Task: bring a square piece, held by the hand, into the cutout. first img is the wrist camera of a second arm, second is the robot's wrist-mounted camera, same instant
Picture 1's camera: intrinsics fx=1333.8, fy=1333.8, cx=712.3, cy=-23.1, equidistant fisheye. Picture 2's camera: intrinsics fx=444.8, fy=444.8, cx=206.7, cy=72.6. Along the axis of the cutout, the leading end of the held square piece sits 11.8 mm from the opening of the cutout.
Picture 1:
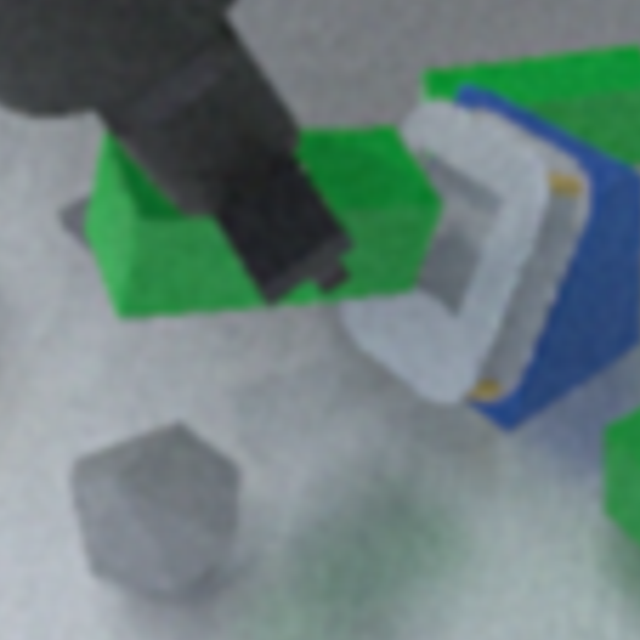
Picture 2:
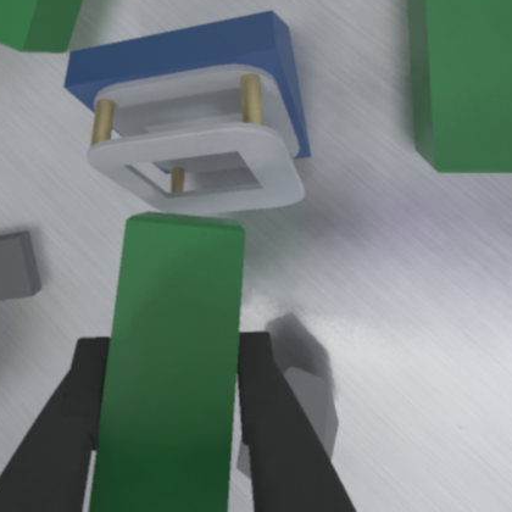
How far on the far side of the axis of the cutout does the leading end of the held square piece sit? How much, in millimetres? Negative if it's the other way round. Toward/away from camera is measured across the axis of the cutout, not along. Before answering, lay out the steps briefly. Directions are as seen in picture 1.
Picture 1: tip at (406, 209), cutout at (438, 230)
Picture 2: tip at (189, 217), cutout at (198, 177)
Let g be the gap along the axis, d the offset away from picture 1's camera, and s the offset downward in picture 1
s ≈ -3.8 mm
In picture 1 it looks 7.9 mm out along the axis: 0.69 g + 0.72 d + 0.01 s = 7.9
In picture 2 it looks -2.1 mm across the axis (right is positive): -0.78 d + 0.63 s = -2.1
Solving: g = 11.9 mm, d = -0.4 mm
=> -0.4
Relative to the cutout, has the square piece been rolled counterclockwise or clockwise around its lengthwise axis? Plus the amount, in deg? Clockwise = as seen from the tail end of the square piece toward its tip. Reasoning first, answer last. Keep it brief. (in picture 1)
Across its tip, its midline runs from (391, 249) to (421, 167)
Matched to the cutout, that would run from (398, 258) to (414, 158)
So it's rolled about 17° clockwise
=> clockwise, 17 degrees
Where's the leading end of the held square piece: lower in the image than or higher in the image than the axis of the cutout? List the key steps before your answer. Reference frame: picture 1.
Tip at (406, 209), cutout at (438, 230)
Gap along the axis ≈ 11.8 mm
Pushed straight in, it lands at (441, 214)
Its miss has a component of 16.1 px up in the image
Scale that way ≈ 4.18 px/mm
Offset = 16.1 / 4.18 = 3.9 mm
=> higher
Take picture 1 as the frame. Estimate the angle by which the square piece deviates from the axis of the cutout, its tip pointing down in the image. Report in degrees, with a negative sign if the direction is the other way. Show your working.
Tip at (406, 209)
50 mm back along its center line: (205, 221)
If it were straight, that would be at (236, 184)
The difference has a component of 42.1 px down in the image
At about 4.77 px/mm, that's 42.1 / 4.77 = 8.8 mm
Its tail end leans asin(8.8 / 50) = 10° that way, so its tip points up in the image
=> -10
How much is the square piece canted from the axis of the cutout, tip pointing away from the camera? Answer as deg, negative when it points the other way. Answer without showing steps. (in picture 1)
-15
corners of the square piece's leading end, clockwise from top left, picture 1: (399, 131), (445, 204), (413, 287), (370, 213)
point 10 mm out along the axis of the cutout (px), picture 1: (408, 226)
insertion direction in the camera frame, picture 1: [0.53, 0.23, 0.82]
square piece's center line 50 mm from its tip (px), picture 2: (168, 442)
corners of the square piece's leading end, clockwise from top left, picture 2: (131, 215), (148, 211), (237, 219), (241, 225)
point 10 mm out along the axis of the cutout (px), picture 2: (197, 213)
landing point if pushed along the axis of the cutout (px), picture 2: (190, 173)
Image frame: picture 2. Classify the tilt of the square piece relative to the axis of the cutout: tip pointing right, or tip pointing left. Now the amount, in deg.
right, 5 degrees
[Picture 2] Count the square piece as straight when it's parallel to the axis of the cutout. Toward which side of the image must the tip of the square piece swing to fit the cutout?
Left
